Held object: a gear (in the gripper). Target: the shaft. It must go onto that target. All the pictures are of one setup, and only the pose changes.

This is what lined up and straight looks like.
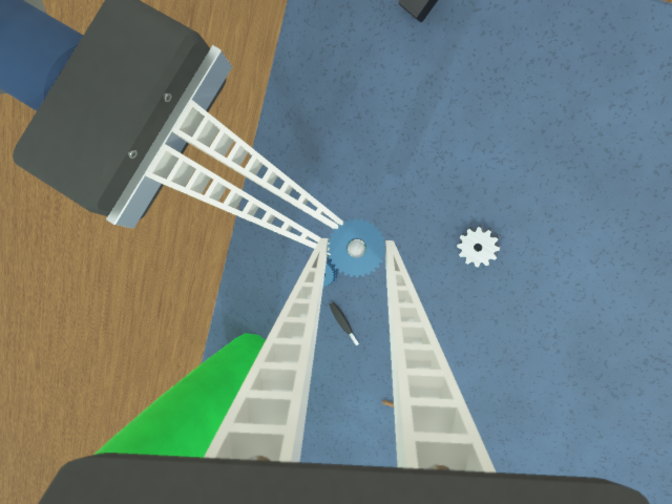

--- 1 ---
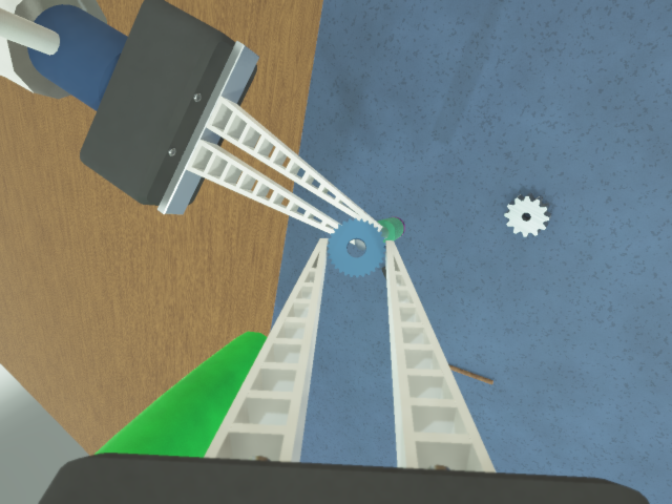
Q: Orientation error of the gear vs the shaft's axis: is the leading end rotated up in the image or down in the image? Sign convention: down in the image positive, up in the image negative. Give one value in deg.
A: 8
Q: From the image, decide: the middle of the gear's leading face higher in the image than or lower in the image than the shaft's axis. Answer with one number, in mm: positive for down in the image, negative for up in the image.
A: 1.9
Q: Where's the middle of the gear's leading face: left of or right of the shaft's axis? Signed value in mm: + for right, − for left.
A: 0.0
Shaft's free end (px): [362, 241]

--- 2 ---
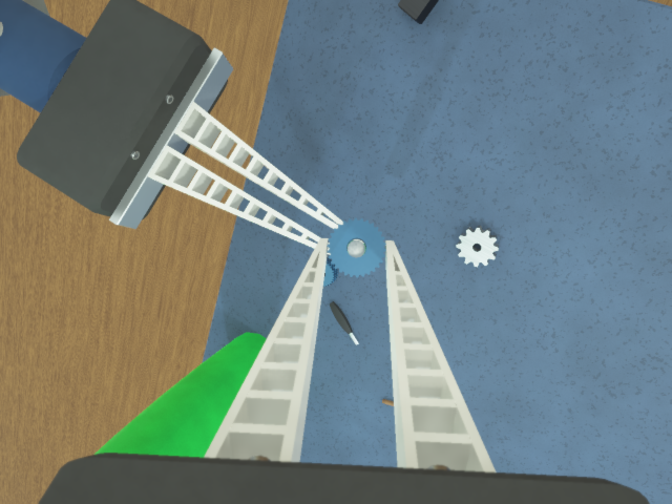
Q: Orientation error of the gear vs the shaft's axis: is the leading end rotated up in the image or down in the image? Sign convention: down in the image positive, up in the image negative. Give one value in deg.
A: 0
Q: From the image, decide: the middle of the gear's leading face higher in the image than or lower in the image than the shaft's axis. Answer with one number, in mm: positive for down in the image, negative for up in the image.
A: 0.1
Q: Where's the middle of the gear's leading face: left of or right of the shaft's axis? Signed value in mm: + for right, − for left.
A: 0.1
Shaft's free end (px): [356, 248]

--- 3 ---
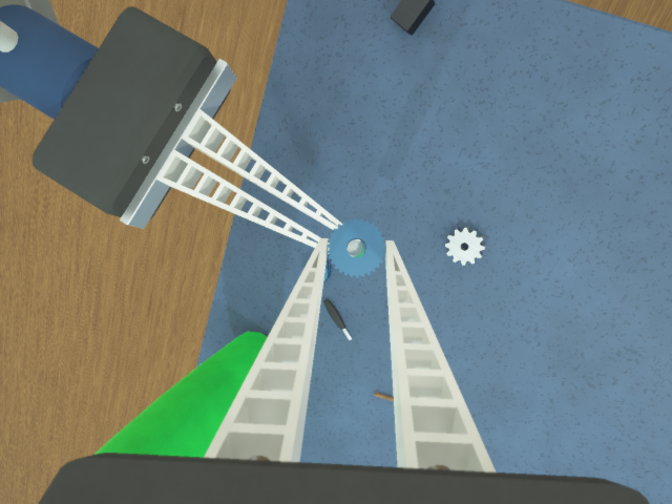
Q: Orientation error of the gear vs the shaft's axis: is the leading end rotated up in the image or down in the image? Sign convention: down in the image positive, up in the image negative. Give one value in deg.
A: 0
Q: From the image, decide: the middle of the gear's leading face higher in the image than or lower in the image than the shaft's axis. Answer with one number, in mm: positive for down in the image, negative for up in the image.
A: 1.3
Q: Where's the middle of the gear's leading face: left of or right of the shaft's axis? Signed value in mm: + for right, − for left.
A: 0.6
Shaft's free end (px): [354, 247]

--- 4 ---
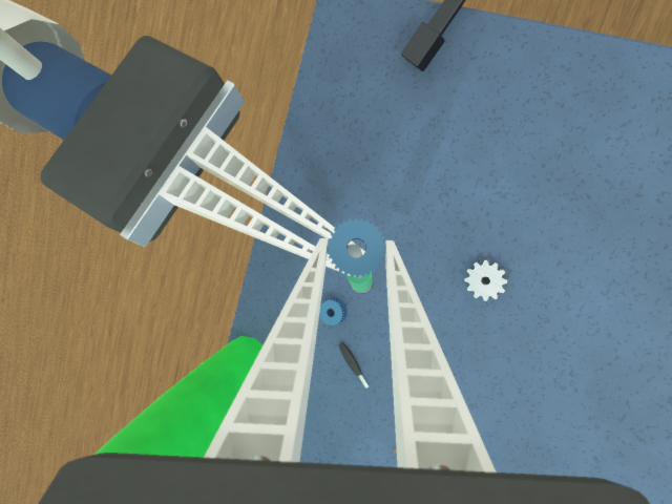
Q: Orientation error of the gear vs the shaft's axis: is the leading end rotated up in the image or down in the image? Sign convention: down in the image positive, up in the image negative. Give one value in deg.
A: -9
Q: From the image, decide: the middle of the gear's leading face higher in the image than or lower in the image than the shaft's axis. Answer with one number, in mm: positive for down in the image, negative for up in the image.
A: -0.1
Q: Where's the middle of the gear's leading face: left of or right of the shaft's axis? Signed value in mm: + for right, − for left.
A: 2.0
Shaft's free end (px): [353, 252]
